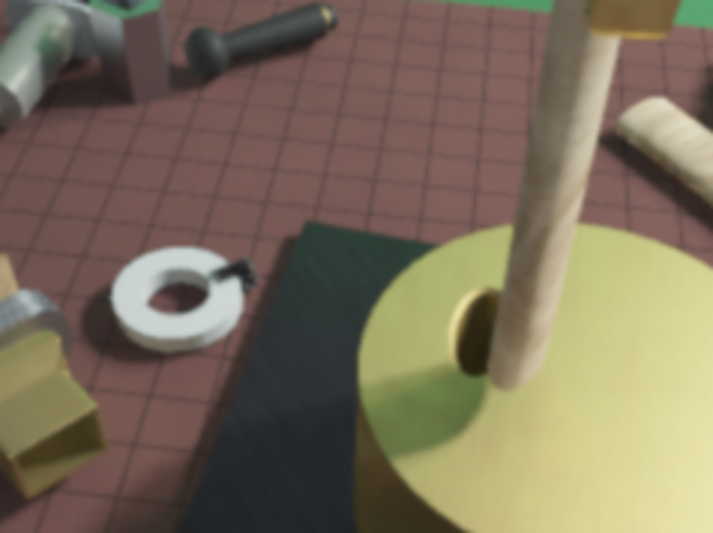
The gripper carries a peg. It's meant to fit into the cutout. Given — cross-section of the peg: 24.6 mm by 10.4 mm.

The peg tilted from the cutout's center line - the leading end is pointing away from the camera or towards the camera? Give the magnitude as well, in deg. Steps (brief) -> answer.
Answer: Leading end at (519, 351)
50 mm back along its center line: (563, 135)
If it were straight, that would be at (565, 149)
The difference has a component of 13.3 px away from the camera
At about 3.69 px/mm, that's 13.3 / 3.69 = 3.6 mm
Its tail end leans asin(3.6 / 50) = 4° that way, so its leading end points towards the camera
So: 4 degrees towards

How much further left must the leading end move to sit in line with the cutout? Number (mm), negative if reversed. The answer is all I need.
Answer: 8.5

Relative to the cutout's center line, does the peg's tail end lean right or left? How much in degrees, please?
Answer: 1 degree left

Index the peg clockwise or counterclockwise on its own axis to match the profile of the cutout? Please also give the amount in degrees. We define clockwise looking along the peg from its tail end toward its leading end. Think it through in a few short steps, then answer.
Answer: Across its leading end, its midline runs from (495, 344) to (543, 358)
Matched to the cutout, that would run from (494, 346) to (544, 356)
So it's rolled about 10° clockwise
So: 10 degrees counterclockwise

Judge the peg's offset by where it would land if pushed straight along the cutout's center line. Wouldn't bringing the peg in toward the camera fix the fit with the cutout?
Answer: No

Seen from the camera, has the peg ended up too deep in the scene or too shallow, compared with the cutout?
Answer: Too shallow
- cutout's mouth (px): (482, 330)
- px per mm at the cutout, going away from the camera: 3.3
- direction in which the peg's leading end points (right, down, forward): [-0.04, 0.66, 0.75]
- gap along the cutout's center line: 9.2 mm
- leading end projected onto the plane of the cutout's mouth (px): (512, 380)
